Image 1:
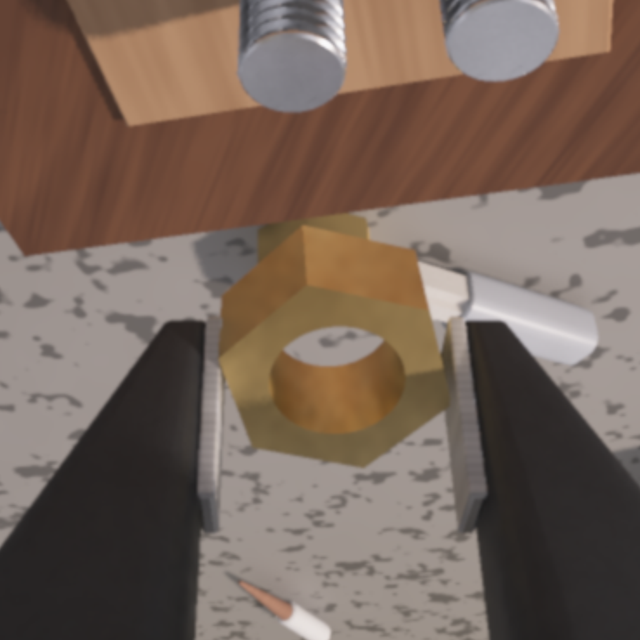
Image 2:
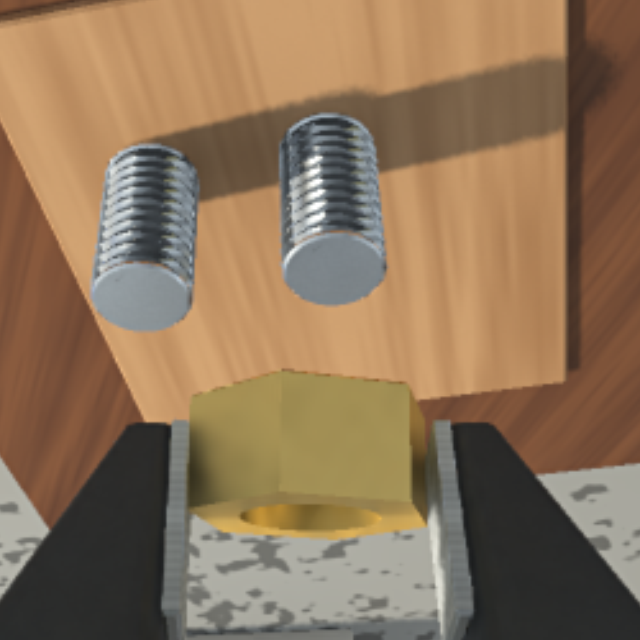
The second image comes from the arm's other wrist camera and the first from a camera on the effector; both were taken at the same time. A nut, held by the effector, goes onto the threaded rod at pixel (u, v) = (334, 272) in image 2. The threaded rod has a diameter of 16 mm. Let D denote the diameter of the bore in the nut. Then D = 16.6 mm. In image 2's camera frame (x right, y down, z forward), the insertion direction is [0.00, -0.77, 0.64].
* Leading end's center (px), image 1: (330, 316)
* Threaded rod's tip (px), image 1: (292, 76)
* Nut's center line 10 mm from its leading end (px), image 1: (335, 363)
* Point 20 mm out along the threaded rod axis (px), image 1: (293, 182)
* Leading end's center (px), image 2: (310, 406)
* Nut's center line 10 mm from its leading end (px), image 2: (310, 487)
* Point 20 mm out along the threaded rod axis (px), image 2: (340, 377)
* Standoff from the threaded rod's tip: 33.7 mm
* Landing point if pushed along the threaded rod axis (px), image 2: (303, 215)
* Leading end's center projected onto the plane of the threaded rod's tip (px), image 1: (323, 131)

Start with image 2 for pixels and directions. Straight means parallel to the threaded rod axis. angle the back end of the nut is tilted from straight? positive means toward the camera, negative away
-21°

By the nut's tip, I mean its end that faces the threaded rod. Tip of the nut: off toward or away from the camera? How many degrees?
Toward, 21°

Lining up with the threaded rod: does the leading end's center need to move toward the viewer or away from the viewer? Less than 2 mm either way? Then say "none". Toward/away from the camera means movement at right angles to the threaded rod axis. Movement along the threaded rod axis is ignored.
Away

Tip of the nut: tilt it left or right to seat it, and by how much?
Left by 3°

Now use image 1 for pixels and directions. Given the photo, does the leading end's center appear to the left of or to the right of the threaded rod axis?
Right

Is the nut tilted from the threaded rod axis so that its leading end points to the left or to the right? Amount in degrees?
2° left

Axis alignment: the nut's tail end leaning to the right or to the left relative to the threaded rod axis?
Right

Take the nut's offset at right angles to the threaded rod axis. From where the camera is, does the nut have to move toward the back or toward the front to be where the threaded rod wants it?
front

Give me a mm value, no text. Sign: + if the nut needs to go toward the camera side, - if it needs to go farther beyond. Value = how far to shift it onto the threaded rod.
11.5

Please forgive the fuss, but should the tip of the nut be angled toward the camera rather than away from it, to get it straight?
Yes

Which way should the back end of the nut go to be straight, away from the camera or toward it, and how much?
Away from the camera, 21 degrees.
